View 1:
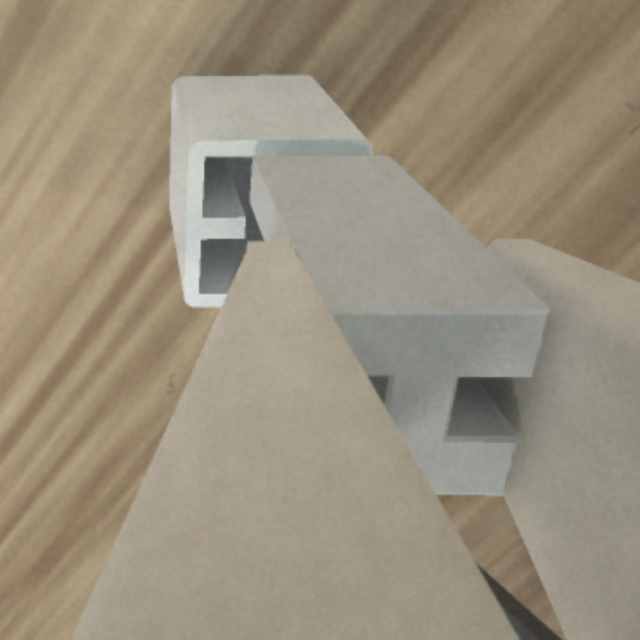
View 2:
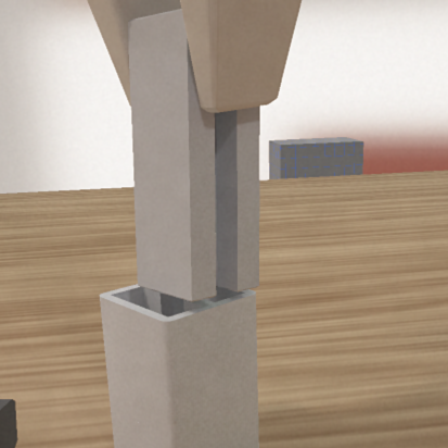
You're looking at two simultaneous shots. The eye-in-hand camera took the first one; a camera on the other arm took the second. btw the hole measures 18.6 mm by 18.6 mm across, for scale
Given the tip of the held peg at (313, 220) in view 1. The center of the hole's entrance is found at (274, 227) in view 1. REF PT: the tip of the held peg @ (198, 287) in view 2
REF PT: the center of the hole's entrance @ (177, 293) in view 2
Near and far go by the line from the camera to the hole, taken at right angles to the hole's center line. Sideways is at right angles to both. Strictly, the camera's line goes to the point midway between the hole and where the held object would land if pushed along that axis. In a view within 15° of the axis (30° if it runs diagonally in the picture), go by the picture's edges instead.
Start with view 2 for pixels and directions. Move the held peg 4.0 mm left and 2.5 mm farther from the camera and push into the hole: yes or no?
No. Swing the held peg's back end 4° closer to the camera, pivoting on its tip. Then make that move, and guide it straight in.
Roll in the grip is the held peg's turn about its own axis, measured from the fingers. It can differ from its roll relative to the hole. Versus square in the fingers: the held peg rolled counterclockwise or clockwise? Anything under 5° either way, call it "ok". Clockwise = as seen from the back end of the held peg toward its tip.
ok
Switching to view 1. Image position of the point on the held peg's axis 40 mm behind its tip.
(395, 365)
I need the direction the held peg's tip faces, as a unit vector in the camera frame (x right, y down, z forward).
[0.03, -0.47, 0.88]
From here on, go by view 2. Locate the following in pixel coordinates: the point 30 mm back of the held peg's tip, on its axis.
(195, 123)
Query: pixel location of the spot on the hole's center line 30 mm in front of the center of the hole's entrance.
(168, 134)
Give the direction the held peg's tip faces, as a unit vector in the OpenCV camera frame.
[0.00, 0.97, 0.24]
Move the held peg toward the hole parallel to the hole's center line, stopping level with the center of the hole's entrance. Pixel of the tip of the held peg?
(198, 296)
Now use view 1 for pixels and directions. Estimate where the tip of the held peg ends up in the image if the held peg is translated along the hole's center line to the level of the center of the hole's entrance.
(310, 215)
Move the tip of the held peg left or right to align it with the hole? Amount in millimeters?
Left, 4.7 mm
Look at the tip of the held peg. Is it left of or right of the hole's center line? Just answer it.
Right
